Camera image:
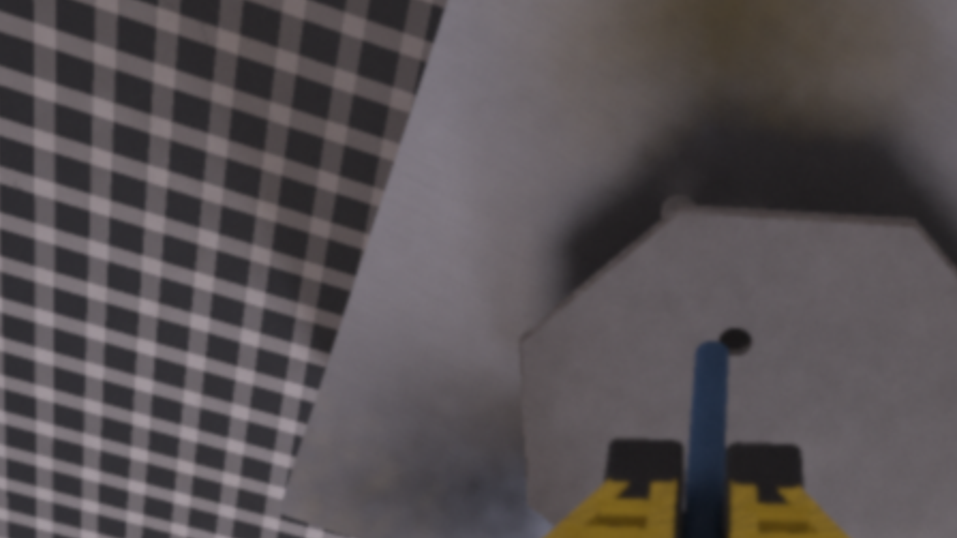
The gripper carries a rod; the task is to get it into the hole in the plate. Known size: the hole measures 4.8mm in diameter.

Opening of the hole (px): [735, 342]
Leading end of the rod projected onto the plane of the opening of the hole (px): [713, 313]
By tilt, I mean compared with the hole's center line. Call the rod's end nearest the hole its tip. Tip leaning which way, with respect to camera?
Toward the camera.
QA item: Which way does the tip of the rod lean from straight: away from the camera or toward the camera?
The tip leans 2° toward the camera.
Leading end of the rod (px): [712, 354]
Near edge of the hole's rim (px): [735, 327]
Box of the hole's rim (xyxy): [718, 327, 752, 356]
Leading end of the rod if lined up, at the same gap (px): [734, 383]
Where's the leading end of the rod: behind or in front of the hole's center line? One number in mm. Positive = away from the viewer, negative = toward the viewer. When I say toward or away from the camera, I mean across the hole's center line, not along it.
-4.5
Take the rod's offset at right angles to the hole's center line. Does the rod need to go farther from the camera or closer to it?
Farther from the camera, by 4.5 mm.
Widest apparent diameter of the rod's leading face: 34 px
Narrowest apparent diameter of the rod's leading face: 28 px
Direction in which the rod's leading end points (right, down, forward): [0.05, -0.68, 0.73]
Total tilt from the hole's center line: 2°
